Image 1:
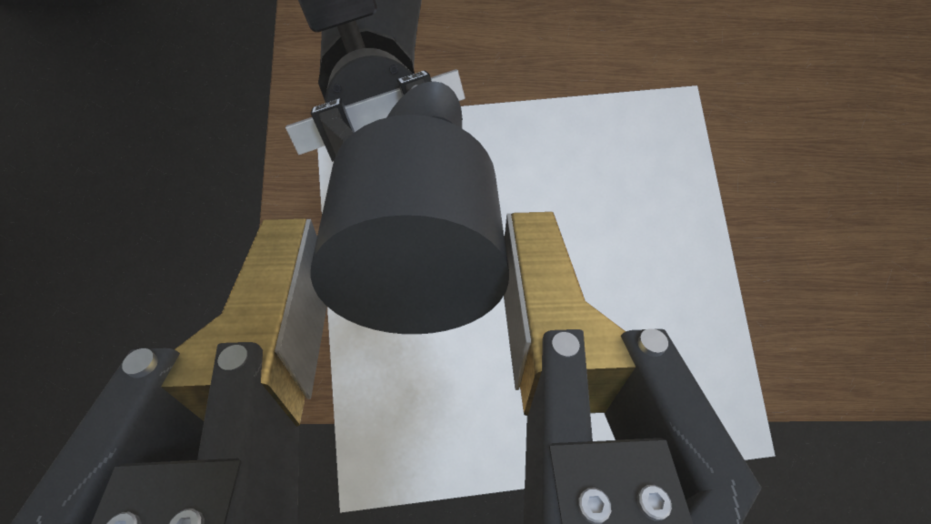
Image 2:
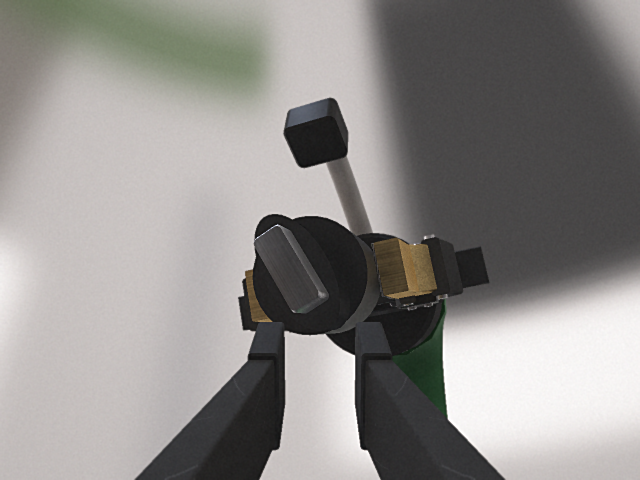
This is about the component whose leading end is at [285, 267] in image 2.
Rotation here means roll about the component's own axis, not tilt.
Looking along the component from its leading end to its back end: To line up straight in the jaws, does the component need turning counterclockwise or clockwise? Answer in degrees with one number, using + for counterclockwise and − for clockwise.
-21
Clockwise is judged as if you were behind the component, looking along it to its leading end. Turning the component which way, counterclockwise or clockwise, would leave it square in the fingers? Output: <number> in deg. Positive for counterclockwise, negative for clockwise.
21
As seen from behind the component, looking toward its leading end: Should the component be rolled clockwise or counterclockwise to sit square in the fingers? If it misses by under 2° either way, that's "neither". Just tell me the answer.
Counterclockwise
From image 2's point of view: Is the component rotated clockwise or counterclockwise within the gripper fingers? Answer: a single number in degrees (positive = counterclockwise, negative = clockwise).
21
